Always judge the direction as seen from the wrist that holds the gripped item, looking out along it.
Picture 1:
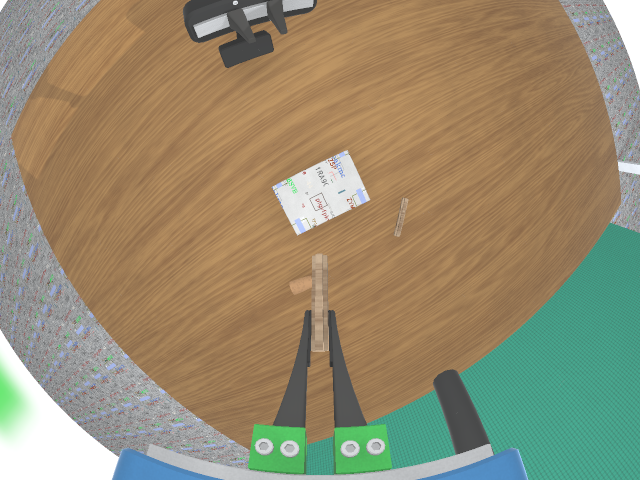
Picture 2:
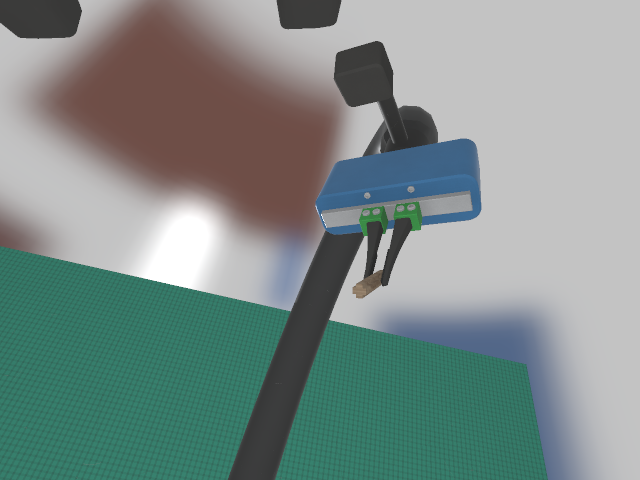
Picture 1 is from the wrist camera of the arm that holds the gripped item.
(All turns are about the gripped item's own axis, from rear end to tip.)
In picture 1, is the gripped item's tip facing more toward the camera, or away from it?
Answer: away
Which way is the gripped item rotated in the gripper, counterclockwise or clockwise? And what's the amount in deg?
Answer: counterclockwise, 8 deg
